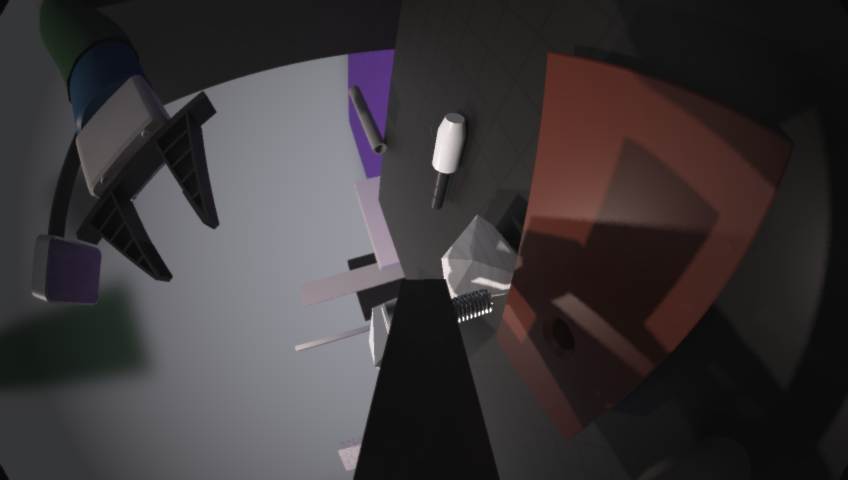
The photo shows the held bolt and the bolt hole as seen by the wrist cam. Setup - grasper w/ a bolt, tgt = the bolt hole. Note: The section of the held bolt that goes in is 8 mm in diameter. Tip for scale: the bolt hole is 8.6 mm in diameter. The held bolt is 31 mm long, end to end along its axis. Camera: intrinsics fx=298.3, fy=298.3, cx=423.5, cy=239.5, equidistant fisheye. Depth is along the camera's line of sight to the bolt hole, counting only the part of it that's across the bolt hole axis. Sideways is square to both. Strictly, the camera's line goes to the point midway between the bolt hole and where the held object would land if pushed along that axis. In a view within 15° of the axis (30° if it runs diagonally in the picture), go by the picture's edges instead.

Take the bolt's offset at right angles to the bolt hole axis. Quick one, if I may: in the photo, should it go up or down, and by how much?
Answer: Down, 17.9 mm
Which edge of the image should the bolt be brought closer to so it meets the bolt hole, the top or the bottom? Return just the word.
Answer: bottom
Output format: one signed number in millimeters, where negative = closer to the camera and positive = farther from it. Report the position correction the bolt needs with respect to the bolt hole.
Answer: -20.4
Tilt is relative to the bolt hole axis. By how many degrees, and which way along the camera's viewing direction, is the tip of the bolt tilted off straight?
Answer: 1.9° toward the camera
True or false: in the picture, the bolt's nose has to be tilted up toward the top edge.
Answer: True
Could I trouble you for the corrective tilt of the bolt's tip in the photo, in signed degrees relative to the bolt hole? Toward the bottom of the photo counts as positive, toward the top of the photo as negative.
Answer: -3.3°
